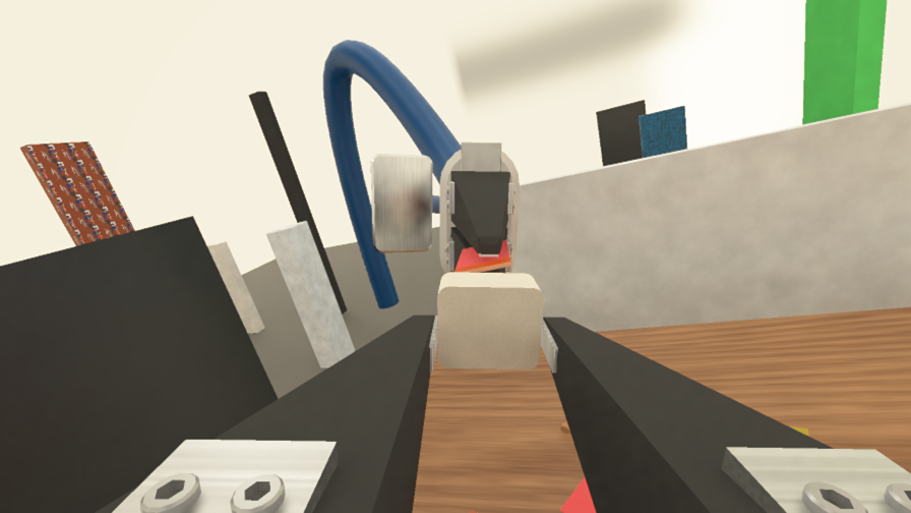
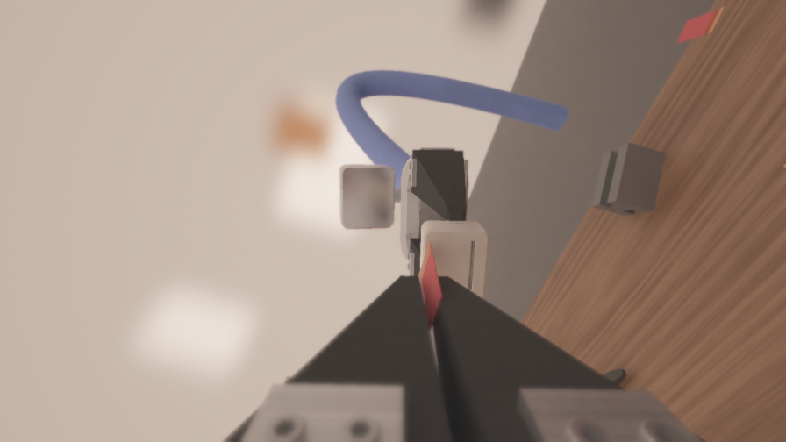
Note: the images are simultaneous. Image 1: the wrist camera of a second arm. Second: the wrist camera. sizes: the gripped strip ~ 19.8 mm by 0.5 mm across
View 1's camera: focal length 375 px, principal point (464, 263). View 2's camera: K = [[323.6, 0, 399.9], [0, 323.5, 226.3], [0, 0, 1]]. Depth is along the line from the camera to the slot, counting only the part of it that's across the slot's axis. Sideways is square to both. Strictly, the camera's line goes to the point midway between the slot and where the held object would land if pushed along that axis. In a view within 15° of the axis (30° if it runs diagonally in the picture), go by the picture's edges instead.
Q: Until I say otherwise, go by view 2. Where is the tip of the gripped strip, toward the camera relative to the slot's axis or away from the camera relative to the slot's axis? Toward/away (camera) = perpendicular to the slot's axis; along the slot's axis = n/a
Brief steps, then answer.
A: View 2: tip at (422, 263), slot at (471, 266)
View 1: tip at (482, 271), slot at (484, 327)
Let g be the gap along the axis, d the offset away from view 2's camera, and s the offset to the right in view 2
s ≈ -17.9 mm
In view 2 it looks -10.0 mm out along the axis: 0.41 g + 0.9 d + 0.15 s = -10.0
In view 1 it looks 18.4 mm out along the axis: 0.41 g - 0.45 d - 0.79 s = 18.4
Solving: g = 1.0 mm, d = -8.6 mm
=> toward
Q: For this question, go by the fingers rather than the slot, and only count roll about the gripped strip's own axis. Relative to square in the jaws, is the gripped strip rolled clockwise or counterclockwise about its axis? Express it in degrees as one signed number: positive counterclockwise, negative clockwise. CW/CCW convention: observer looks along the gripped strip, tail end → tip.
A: -14
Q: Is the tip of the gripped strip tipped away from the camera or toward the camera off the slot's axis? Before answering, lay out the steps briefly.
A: If it were straight, the gripped strip would be seen about 21° from end-on
It's seen about 25° from end-on
Its tail end leans 25 - 21 = 4° away from the camera, so its tip points toward the camera
=> toward
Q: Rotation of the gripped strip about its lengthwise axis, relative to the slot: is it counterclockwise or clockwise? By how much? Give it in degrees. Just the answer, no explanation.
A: 14° clockwise
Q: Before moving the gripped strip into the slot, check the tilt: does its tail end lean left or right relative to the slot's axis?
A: left
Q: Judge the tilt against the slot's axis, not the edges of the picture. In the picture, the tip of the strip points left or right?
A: right
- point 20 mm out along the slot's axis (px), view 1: (481, 306)
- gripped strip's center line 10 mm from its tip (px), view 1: (482, 263)
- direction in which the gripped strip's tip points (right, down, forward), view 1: [-0.07, 0.25, -0.96]
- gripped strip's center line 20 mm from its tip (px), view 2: (426, 287)
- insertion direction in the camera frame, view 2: [0.01, -0.24, 0.97]
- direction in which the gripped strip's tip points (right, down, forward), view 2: [0.01, -0.31, 0.95]
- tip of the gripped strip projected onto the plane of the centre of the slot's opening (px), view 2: (422, 262)
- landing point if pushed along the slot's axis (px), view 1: (482, 272)
